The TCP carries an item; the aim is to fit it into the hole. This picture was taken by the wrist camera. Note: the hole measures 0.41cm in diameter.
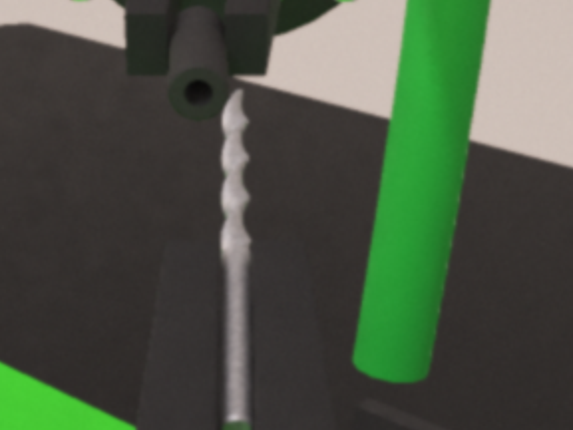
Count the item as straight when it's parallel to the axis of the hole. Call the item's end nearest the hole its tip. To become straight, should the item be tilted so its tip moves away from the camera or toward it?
It should be tilted so its tip moves away from the camera.
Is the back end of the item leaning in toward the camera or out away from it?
away
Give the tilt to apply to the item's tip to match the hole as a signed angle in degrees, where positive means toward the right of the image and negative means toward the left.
-2°
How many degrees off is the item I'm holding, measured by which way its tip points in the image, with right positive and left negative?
2°
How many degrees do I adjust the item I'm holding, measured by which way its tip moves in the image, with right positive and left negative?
-2°
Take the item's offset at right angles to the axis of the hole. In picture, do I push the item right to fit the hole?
No
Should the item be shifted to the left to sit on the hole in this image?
Yes
